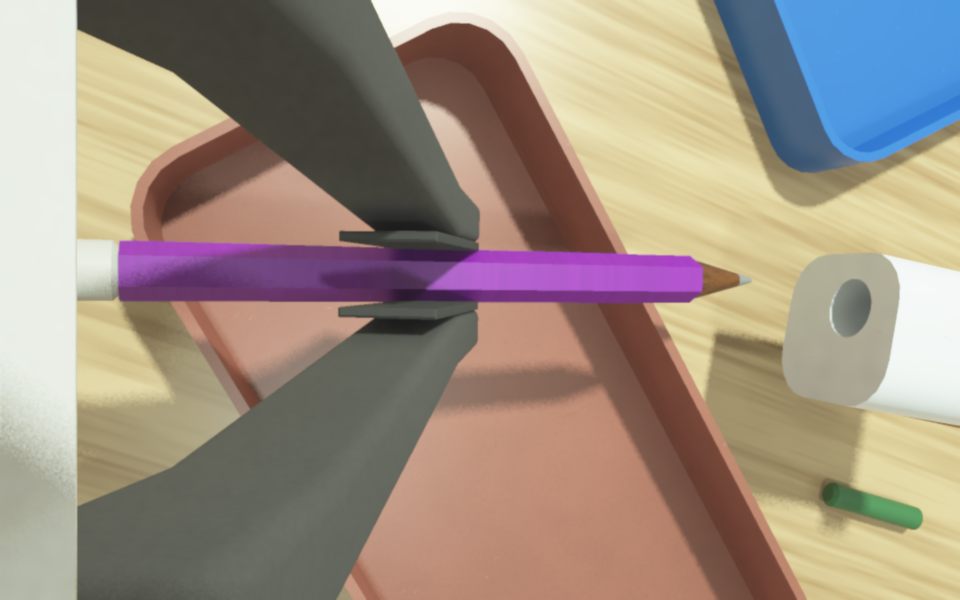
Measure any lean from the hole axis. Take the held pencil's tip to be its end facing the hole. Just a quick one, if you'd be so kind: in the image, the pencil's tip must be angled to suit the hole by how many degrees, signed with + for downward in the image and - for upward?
+9°
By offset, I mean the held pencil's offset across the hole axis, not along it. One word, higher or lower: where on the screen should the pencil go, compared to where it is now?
lower
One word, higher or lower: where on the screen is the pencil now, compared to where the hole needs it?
higher
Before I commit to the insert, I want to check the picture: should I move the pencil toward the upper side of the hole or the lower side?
Move it toward the lower side in the picture.
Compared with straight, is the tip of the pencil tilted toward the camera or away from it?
The tip is tilted 8° away from the camera.
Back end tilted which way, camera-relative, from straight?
Toward the camera.
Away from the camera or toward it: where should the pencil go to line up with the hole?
Away from it
